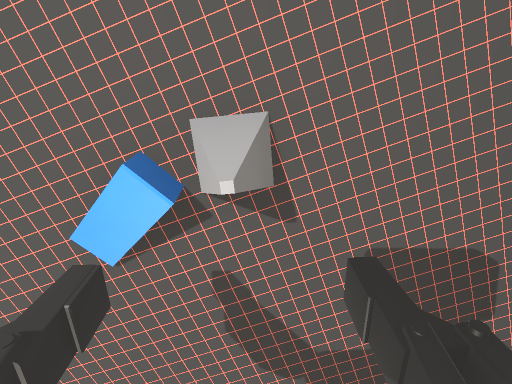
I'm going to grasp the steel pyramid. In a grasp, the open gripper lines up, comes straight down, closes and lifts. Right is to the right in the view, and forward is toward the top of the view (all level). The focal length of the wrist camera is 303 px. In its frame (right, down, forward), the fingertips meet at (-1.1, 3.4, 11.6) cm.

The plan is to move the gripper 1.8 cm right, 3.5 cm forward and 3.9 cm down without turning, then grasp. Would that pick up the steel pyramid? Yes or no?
Yes

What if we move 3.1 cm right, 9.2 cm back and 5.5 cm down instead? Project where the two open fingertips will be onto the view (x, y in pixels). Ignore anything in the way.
(215, 345) and (352, 341)

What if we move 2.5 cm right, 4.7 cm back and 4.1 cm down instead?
(198, 307) and (359, 302)

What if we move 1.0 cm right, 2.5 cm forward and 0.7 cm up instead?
(114, 236) and (388, 229)

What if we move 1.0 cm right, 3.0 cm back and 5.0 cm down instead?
(171, 271) and (330, 267)
